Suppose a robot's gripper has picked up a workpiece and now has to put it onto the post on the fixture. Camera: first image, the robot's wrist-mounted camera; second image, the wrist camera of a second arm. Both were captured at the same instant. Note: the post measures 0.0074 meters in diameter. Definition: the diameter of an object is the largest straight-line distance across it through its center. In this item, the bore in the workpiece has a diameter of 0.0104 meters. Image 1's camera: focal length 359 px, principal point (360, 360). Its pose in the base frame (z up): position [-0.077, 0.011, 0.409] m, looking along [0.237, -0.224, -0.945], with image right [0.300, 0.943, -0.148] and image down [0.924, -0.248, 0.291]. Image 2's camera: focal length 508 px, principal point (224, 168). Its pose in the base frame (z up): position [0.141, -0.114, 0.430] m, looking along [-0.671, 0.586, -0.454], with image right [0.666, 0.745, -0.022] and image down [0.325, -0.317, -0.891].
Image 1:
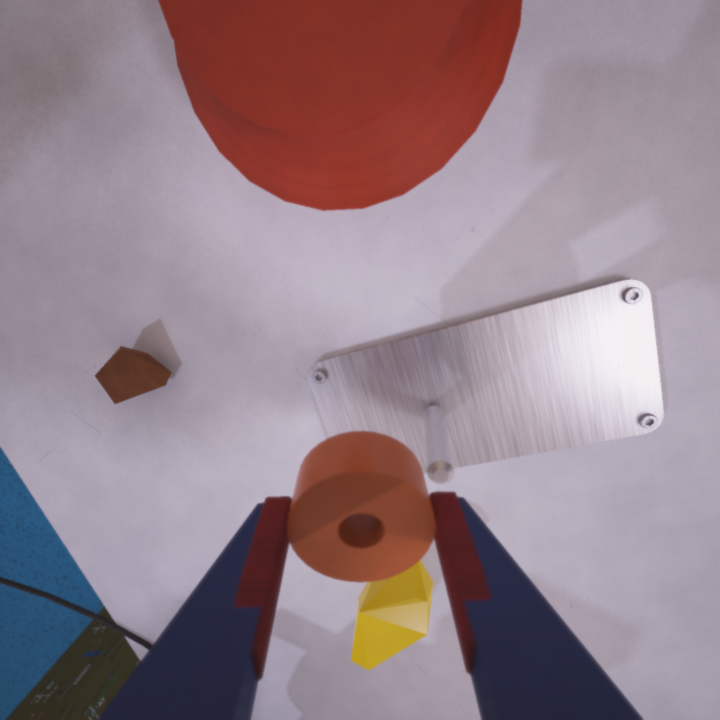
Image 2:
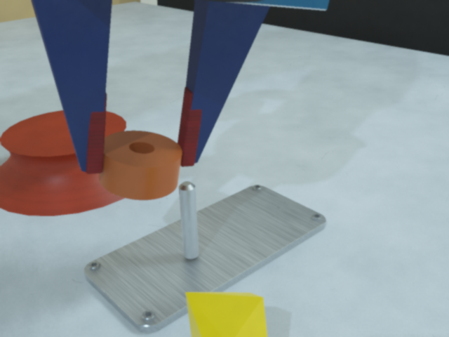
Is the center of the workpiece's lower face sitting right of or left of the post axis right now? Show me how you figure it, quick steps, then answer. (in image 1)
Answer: Leading end at (360, 483), post at (440, 475)
Gap along the axis ≈ 6.8 mm
Pushed straight on, it lands at (364, 468)
Its miss has a component of 77.2 px left
Scale that way ≈ 3.69 px/mm
Offset = 77.2 / 3.69 = 20.9 mm
Answer: Left

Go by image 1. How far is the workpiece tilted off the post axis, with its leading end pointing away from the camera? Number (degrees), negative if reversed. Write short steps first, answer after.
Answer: Leading end at (360, 483)
10 mm back along its center line: (361, 513)
If it were straight, that would be at (354, 510)
The difference has a component of 3.1 px away from the camera
At about 3.55 px/mm, that's 3.1 / 3.55 = 0.9 mm
Its rear end leans asin(0.9 / 10) = 5° that way, so its leading end points towards the camera
Answer: -5
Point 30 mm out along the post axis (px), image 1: (451, 569)
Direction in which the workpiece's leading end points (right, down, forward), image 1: [-0.01, -0.38, 0.93]
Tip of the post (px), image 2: (186, 183)
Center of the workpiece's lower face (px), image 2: (138, 179)
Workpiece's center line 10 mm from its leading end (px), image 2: (140, 158)
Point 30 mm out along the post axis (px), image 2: (182, 119)
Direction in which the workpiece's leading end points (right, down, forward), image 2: [-0.16, 0.87, 0.46]
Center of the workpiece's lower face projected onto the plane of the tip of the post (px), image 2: (140, 193)
